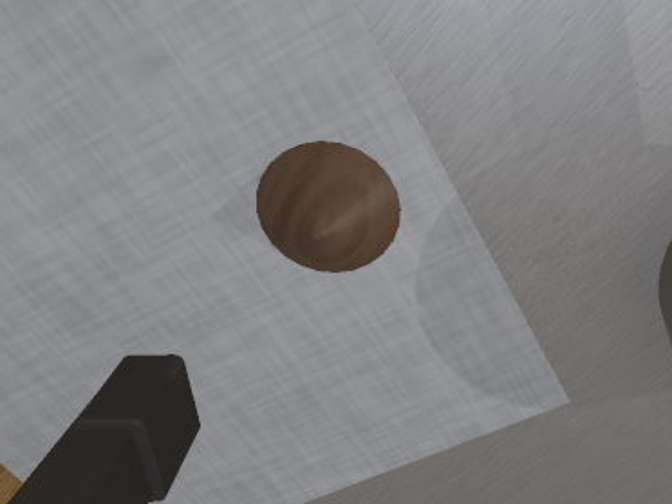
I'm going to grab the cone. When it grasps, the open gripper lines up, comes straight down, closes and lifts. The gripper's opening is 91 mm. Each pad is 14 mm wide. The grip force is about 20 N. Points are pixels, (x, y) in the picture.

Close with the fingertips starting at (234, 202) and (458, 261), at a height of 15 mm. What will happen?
It slips out of the fingers as they lift.
